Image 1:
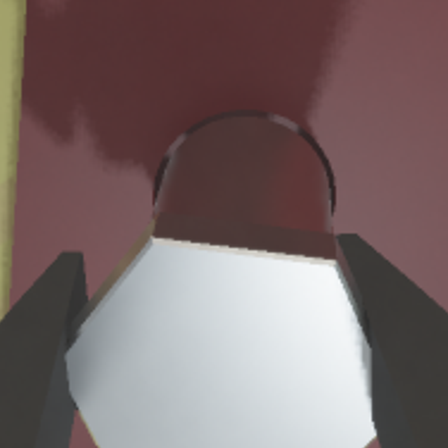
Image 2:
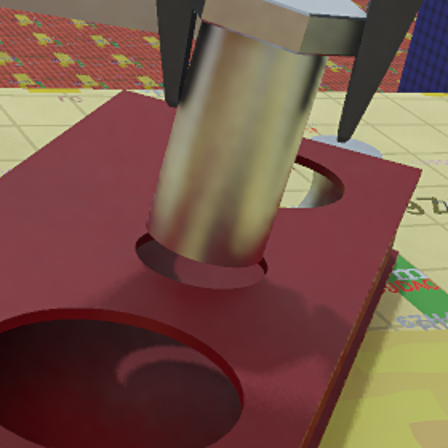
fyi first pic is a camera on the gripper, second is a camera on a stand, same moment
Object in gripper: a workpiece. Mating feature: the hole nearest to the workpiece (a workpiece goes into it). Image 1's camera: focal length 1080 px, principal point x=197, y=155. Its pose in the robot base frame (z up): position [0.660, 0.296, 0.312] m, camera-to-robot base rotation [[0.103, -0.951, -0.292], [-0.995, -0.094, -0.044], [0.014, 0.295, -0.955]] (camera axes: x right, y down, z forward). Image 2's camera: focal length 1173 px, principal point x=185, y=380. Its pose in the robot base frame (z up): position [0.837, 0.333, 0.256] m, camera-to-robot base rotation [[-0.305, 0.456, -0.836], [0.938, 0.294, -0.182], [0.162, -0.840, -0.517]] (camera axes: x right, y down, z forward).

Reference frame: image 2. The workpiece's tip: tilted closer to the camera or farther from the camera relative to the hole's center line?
closer

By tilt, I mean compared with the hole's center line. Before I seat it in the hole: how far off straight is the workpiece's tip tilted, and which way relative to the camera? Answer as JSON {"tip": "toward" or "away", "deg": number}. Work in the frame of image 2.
{"tip": "toward", "deg": 3}

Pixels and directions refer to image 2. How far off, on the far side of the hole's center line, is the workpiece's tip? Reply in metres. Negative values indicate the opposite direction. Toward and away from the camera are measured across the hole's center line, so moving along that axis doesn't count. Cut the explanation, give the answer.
-0.0023

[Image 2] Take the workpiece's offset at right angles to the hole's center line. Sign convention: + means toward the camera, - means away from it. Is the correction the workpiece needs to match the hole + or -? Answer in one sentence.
The correction is -.

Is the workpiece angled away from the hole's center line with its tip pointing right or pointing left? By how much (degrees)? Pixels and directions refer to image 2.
6° left

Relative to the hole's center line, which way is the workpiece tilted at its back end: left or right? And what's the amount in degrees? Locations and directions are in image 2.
6° right

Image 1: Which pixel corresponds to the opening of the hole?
x=244, y=198

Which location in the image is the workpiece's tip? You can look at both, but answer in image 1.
x=245, y=196

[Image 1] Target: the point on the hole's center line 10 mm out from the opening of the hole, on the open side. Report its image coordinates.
x=248, y=219

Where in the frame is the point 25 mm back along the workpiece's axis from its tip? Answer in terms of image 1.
x=238, y=265

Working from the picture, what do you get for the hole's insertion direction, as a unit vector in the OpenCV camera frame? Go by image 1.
[-0.01, -0.30, 0.96]

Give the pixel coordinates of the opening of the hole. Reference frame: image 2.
x=201, y=256

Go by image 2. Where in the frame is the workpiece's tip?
x=204, y=238

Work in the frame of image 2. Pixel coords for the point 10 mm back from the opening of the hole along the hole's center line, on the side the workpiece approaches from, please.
x=209, y=216

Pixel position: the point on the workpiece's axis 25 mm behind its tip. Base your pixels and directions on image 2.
x=236, y=132

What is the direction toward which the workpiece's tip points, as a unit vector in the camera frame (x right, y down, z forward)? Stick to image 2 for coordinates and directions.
[-0.26, 0.84, 0.47]

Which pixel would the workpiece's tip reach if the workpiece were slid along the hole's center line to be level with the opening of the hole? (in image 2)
x=200, y=260

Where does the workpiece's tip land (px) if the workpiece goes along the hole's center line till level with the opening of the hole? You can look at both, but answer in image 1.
x=243, y=185

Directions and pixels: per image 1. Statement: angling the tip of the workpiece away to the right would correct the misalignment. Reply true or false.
false

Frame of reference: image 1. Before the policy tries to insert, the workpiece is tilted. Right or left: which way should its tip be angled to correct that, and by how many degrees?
Left, 6 degrees
